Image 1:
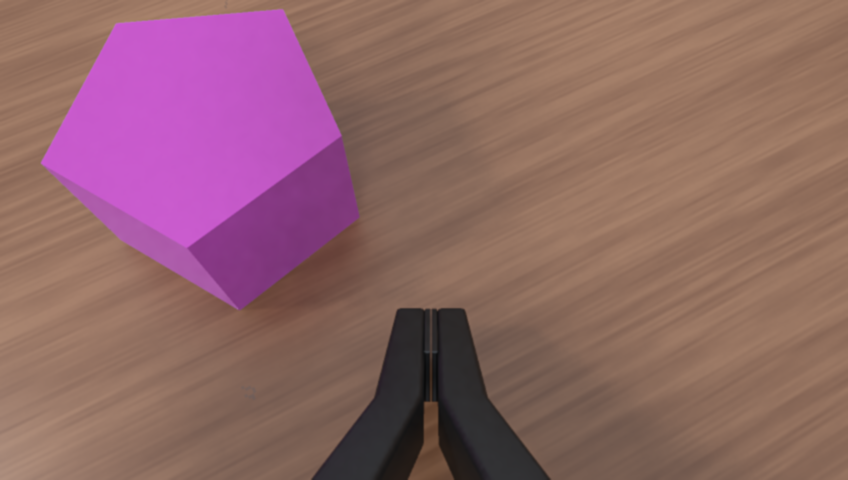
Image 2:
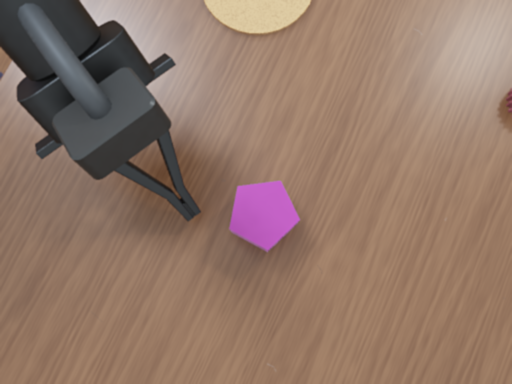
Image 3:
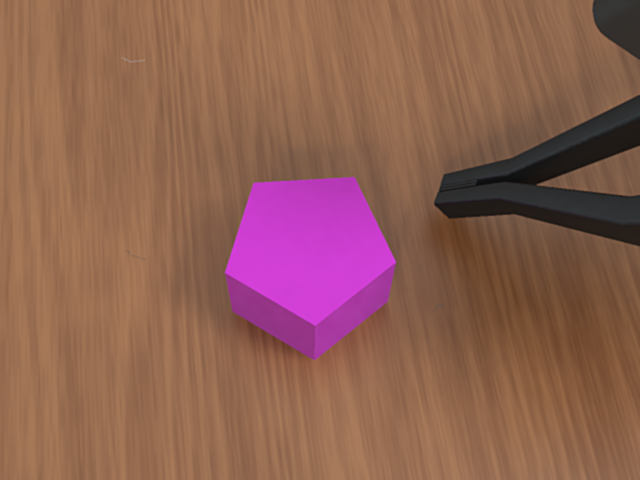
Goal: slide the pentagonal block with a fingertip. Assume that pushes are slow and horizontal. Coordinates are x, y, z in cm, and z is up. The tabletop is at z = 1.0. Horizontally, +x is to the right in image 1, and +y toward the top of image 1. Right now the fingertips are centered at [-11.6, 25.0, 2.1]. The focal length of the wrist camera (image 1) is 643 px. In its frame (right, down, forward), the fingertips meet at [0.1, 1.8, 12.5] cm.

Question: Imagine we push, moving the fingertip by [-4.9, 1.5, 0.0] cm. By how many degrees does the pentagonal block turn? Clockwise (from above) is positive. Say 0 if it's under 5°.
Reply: 29
